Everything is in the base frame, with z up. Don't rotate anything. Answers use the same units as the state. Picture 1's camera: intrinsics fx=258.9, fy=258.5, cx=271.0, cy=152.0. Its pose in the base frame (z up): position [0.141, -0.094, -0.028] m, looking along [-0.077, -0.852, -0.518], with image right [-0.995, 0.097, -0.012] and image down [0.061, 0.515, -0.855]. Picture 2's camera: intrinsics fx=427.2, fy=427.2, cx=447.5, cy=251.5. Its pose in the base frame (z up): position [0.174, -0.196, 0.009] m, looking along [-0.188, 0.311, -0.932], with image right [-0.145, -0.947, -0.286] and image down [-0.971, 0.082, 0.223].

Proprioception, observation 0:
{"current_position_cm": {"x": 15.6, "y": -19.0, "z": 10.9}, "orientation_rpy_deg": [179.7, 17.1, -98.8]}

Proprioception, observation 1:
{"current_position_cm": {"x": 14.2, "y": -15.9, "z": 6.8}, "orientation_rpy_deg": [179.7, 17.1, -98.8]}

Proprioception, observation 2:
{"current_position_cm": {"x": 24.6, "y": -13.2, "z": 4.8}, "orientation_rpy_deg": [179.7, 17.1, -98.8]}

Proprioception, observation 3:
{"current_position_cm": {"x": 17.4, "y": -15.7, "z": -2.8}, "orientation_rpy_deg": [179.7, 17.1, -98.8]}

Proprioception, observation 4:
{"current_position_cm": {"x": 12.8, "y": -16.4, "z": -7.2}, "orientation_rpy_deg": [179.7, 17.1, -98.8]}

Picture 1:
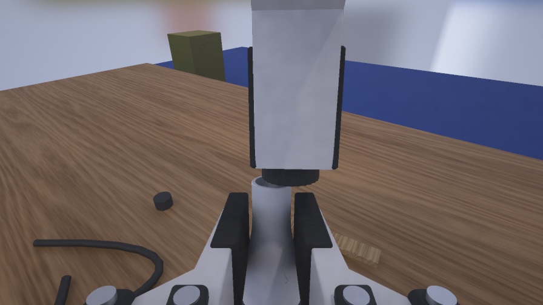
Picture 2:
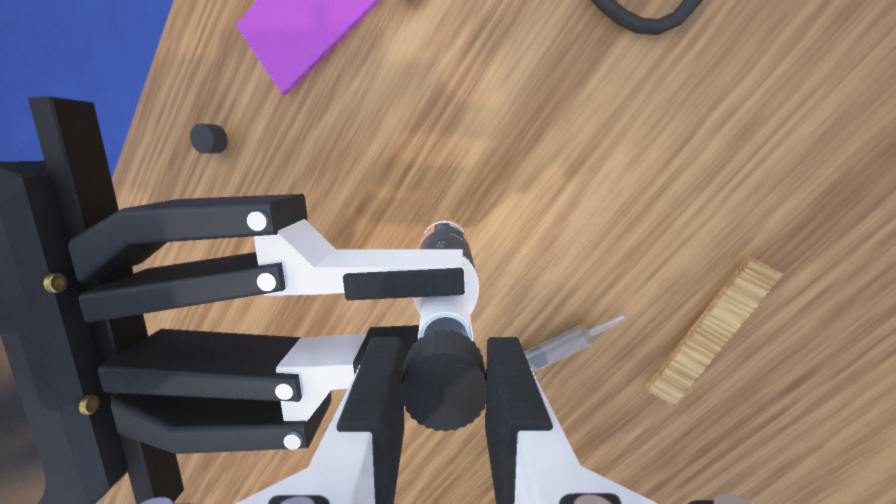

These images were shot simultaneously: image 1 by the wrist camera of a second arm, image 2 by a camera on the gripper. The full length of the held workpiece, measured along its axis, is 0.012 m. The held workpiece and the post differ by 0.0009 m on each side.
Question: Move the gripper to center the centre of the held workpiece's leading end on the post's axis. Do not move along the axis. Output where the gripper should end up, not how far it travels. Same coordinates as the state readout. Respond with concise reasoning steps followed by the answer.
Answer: Now at {"x": 12.8, "y": -16.4, "z": -7.2}
Move by {"x": 0.6, "y": -0.1, "z": 0.0}
x: 12.8 + 0.6 = 13.4
y: -16.4 - 0.1 = -16.5
z: -7.2 + 0.0 = -7.2
Final answer: {"x": 13.4, "y": -16.5, "z": -7.2}
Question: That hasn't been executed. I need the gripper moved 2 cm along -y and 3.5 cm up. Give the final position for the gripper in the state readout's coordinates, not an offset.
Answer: {"x": 12.8, "y": -18.4, "z": -3.7}
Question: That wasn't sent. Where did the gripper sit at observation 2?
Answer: {"x": 24.6, "y": -13.2, "z": 4.8}
